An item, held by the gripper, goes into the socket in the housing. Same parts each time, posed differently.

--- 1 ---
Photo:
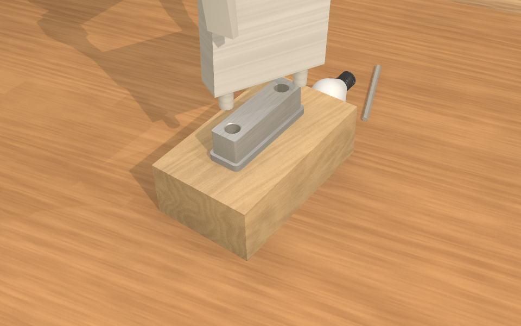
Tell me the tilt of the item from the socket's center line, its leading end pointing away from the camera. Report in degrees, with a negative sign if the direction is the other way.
2

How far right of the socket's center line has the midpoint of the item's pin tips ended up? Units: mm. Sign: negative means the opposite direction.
3.5

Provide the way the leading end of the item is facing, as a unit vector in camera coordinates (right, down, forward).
[-0.02, 0.72, 0.69]

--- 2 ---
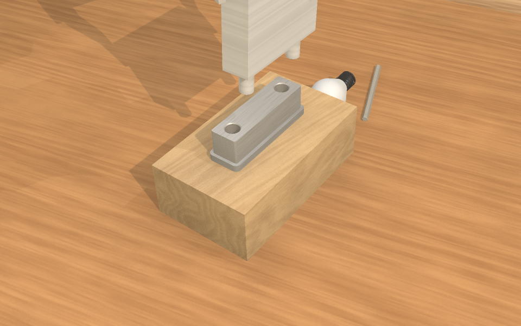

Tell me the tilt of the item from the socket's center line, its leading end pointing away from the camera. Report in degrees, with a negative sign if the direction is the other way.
-3

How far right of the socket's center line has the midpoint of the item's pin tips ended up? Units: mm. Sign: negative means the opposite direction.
7.6

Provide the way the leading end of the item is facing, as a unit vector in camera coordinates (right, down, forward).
[-0.02, 0.78, 0.63]

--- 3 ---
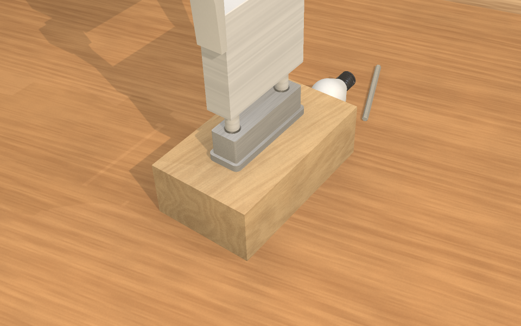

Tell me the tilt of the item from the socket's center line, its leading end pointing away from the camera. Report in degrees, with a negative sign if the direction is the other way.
0

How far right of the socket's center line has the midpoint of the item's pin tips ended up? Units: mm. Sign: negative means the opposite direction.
0.0

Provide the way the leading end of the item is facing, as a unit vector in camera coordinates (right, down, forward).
[0.02, 0.74, 0.67]

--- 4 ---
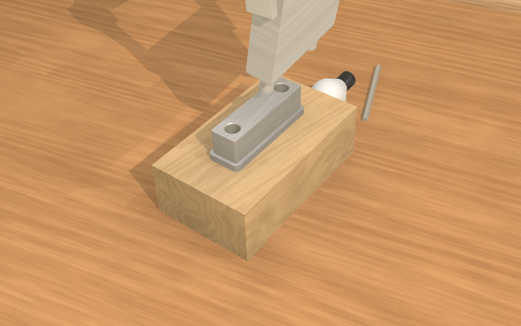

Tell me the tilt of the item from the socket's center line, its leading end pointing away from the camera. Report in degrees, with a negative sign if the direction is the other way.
9

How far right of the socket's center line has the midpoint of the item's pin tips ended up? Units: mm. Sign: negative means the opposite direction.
17.8

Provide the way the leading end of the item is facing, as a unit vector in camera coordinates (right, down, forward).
[-0.10, 0.63, 0.77]

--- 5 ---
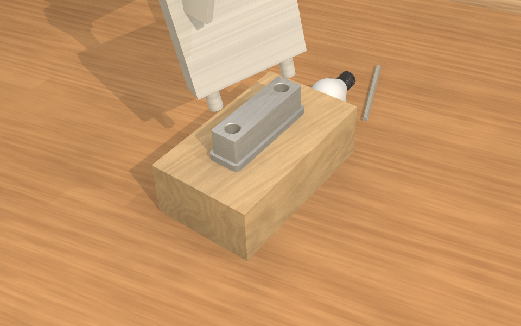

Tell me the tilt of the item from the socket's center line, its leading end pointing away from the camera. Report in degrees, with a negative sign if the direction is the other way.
-2

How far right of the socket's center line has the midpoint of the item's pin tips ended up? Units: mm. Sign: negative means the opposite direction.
-2.4

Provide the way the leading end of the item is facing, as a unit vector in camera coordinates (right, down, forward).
[0.20, 0.75, 0.64]

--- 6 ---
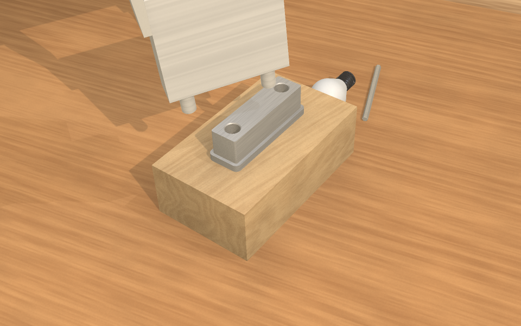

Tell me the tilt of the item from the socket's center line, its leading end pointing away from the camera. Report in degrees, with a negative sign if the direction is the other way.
4

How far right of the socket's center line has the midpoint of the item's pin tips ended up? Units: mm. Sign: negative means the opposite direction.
-15.5

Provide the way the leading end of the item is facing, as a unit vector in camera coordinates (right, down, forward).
[0.10, 0.69, 0.72]

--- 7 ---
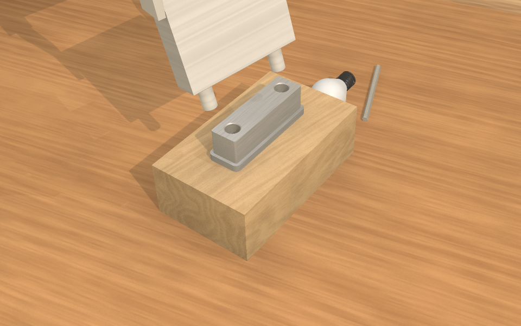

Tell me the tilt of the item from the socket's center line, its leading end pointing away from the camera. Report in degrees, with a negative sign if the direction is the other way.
-8

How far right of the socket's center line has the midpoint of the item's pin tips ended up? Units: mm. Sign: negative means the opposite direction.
-6.5

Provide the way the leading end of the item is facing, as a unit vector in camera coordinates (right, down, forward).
[0.24, 0.81, 0.54]
